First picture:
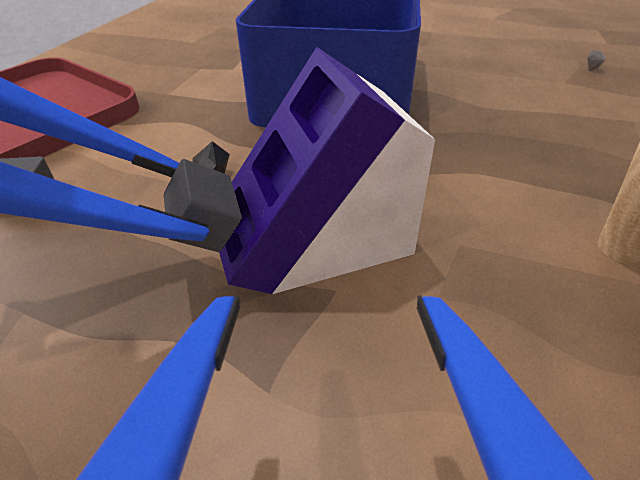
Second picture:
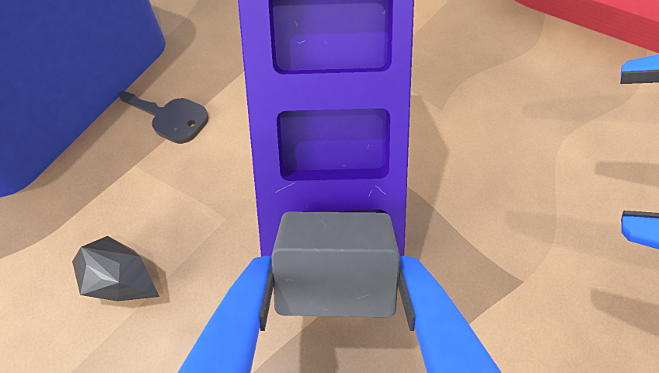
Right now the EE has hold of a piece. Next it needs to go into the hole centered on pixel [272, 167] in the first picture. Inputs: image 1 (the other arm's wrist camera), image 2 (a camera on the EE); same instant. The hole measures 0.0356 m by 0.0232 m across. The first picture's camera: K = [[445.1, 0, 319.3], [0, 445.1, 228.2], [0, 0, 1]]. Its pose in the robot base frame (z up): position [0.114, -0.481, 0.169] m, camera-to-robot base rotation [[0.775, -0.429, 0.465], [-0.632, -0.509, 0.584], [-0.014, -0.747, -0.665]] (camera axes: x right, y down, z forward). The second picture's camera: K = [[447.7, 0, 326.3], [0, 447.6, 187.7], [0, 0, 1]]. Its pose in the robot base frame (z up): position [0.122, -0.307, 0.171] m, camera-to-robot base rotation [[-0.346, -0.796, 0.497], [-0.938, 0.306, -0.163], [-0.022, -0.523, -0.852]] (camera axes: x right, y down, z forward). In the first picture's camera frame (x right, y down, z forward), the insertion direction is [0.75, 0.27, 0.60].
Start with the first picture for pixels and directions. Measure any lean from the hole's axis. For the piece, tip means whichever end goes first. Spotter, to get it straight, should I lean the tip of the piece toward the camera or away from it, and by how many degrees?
Away from the camera, 2.0°
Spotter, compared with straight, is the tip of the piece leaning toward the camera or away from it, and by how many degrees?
Toward the camera, 2.0°
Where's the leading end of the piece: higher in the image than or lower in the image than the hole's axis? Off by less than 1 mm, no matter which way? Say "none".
Lower
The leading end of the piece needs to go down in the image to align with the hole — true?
No
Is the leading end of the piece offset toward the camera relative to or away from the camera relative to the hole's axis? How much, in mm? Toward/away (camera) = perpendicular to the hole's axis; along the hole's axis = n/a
Away, 14 mm
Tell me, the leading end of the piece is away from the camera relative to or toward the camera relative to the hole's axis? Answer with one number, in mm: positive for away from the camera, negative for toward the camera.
14
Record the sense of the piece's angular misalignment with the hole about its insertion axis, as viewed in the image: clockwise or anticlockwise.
clockwise
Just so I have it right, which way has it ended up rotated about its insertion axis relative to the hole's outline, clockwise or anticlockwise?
Clockwise
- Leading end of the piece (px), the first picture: [224, 212]
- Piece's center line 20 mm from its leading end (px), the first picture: [183, 199]
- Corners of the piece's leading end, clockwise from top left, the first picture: [229, 175], [242, 218], [219, 253], [209, 208]
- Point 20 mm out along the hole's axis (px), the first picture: [234, 150]
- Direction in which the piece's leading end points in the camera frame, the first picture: [0.78, 0.26, 0.57]
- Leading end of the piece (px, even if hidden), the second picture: [335, 242]
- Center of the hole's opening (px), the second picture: [333, 145]
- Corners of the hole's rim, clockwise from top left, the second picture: [275, 111], [390, 107], [389, 178], [280, 181]
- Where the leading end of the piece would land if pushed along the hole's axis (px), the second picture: [335, 231]
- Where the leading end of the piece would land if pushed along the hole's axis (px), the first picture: [239, 217]
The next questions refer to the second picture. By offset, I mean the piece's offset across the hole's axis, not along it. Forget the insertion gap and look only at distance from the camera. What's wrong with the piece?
Too far from the camera.
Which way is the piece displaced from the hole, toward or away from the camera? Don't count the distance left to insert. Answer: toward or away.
away
